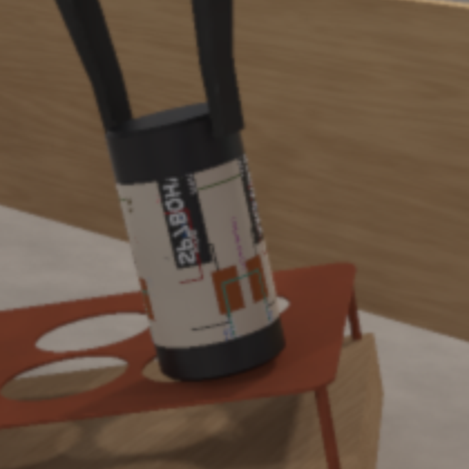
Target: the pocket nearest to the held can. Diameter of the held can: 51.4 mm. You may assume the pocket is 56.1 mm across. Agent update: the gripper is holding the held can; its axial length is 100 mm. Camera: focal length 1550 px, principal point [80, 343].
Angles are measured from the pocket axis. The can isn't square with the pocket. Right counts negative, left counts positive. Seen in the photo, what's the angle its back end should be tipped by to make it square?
-2°
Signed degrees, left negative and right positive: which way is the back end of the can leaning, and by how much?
-2°
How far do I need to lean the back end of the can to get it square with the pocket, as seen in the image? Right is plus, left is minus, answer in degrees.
2°
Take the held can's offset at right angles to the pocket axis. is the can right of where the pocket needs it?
yes
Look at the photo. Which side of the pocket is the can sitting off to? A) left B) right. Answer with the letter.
B
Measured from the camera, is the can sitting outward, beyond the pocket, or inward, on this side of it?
Inward
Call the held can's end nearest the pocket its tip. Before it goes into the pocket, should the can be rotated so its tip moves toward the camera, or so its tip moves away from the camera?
It should be rotated so its tip moves away from the camera.
